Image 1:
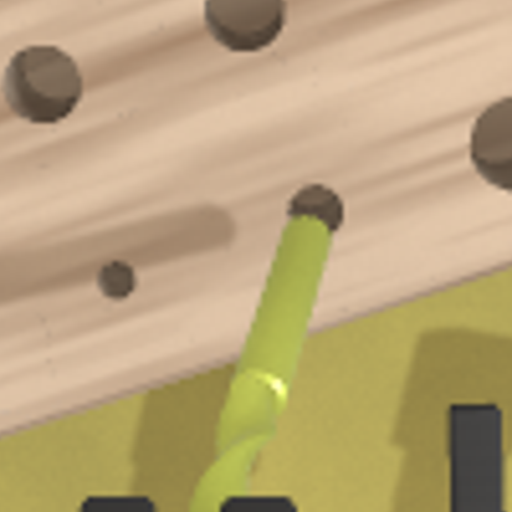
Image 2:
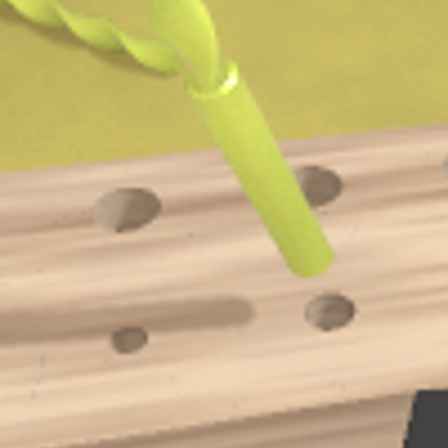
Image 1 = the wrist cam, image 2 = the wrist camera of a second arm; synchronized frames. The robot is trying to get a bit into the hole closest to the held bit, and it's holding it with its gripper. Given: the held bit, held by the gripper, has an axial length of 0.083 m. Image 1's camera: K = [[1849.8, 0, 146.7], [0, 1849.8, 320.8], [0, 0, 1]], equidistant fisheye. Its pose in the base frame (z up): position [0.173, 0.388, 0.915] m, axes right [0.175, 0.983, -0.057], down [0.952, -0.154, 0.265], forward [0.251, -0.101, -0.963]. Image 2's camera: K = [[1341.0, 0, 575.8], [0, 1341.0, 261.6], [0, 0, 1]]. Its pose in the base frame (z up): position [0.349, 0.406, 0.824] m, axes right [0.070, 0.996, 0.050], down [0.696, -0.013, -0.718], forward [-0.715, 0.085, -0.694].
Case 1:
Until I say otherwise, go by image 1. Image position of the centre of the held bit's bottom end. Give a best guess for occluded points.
[307, 236]
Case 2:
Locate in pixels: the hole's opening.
[315, 212]
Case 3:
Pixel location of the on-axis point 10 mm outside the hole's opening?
[318, 230]
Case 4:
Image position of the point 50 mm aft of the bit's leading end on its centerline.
[234, 469]
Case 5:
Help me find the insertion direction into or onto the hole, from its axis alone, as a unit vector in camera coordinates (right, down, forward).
[0.06, -0.26, 0.96]
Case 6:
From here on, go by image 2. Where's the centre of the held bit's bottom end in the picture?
[312, 261]
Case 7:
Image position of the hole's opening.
[329, 311]
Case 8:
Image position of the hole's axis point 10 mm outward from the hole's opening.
[323, 258]
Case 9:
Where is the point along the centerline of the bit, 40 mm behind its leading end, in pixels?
[199, 56]
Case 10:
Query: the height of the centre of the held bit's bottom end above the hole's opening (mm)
10.1 mm
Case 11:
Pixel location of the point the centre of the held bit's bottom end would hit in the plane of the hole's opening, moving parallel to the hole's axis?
[318, 314]
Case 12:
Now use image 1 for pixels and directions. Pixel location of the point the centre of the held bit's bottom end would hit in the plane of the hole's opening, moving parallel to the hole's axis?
[305, 218]
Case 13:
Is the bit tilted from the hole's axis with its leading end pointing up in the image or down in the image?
Up
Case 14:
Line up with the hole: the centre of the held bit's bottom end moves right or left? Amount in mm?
Right, 1.3 mm
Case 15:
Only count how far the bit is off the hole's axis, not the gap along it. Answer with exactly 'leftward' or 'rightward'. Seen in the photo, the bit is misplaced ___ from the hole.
leftward
